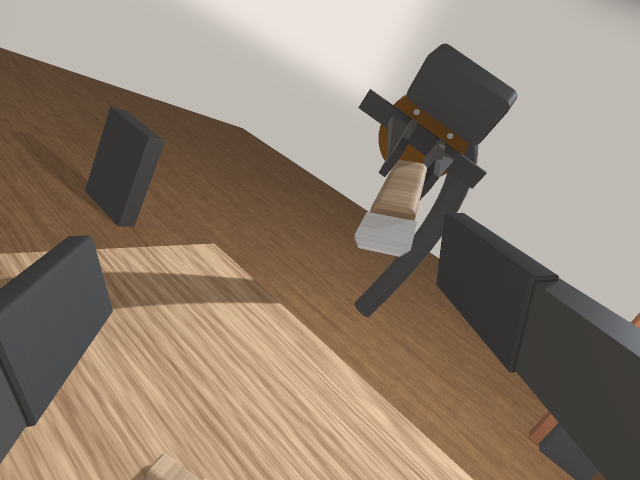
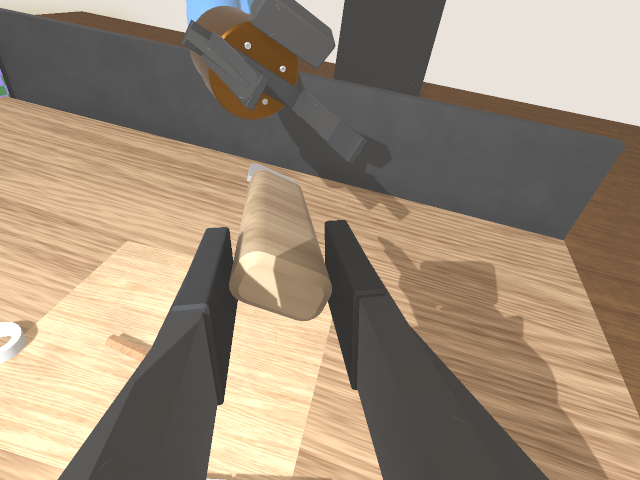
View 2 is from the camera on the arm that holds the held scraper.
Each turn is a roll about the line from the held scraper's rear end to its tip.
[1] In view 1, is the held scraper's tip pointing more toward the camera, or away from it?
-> toward

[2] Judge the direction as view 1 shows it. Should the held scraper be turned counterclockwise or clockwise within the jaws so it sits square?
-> clockwise

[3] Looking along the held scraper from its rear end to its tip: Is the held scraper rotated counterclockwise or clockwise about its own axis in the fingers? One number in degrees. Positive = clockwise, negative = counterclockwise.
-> 27

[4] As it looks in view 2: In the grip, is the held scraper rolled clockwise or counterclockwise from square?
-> clockwise
